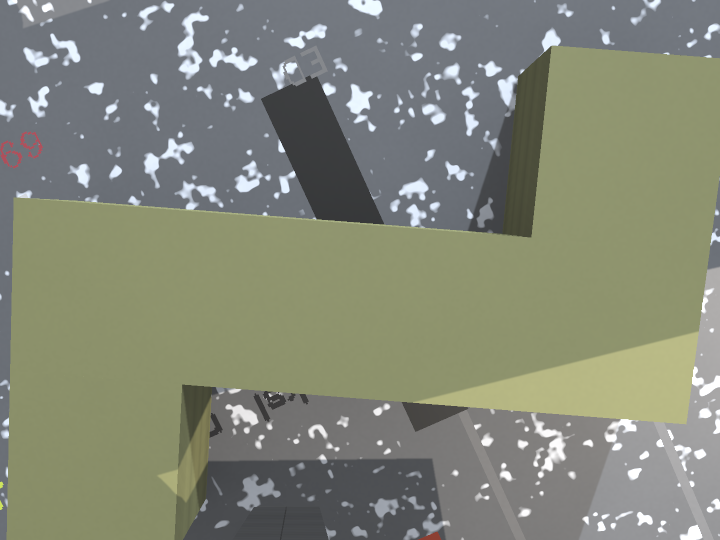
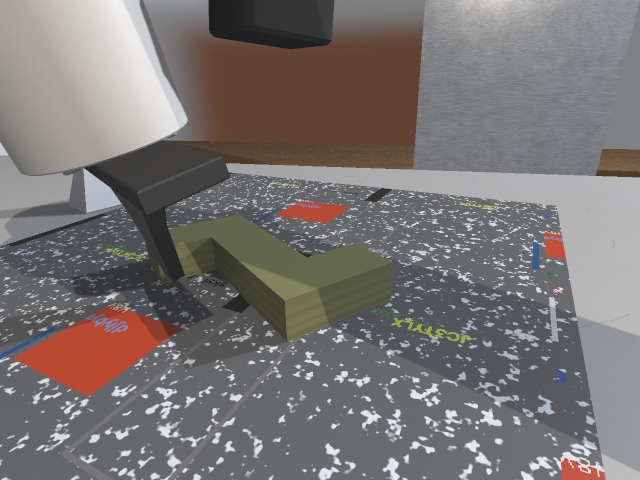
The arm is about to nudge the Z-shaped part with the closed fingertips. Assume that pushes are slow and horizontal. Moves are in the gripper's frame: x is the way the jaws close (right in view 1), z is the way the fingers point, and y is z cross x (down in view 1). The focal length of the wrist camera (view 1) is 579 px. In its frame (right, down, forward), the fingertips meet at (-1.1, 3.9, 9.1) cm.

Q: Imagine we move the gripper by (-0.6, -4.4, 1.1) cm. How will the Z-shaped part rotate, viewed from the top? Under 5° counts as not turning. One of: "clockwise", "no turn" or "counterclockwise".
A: clockwise
